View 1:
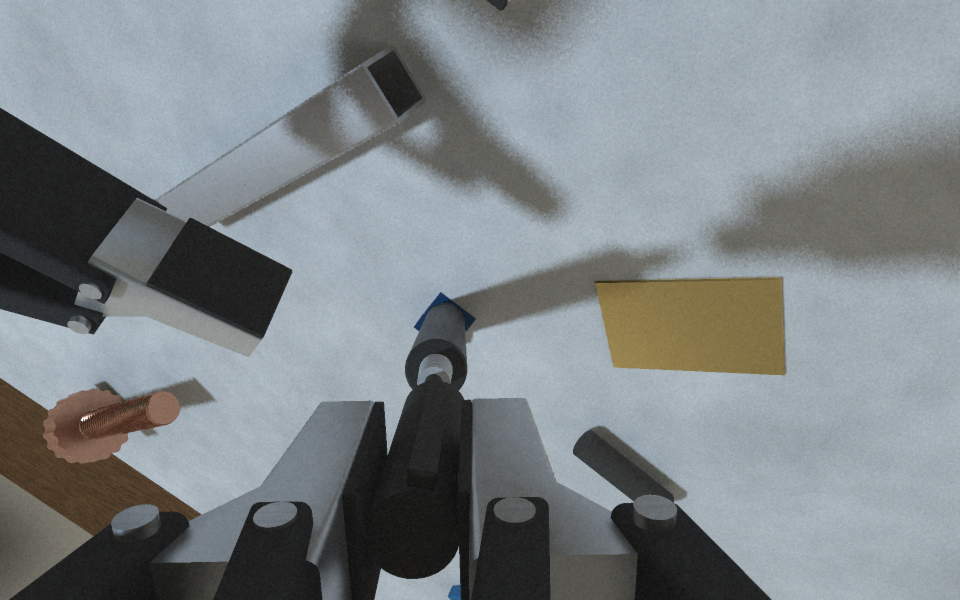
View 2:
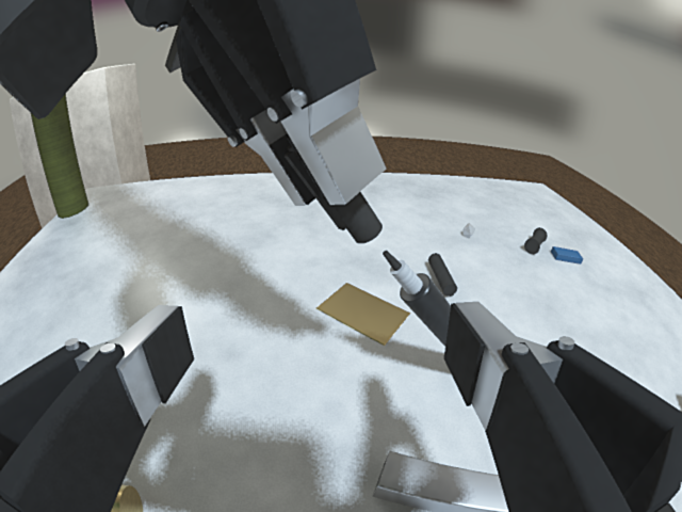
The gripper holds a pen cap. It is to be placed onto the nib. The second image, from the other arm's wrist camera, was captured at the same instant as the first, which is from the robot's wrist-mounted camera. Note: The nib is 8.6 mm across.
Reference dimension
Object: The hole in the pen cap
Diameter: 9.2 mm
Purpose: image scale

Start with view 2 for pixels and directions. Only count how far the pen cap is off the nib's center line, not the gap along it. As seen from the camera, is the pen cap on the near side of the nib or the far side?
far
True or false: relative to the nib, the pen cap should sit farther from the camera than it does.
False
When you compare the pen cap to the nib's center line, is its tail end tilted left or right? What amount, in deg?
6 degrees right
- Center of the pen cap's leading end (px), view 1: (435, 409)
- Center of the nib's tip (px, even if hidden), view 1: (431, 393)
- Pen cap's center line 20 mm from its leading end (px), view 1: (427, 452)
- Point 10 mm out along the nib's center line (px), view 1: (429, 404)
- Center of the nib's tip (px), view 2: (385, 252)
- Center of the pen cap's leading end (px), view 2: (369, 233)
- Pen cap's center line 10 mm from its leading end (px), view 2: (356, 214)
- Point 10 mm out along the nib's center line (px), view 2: (371, 236)
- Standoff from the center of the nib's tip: 11 mm
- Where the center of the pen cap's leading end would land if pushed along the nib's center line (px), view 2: (384, 250)
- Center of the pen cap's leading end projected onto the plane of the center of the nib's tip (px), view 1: (437, 396)
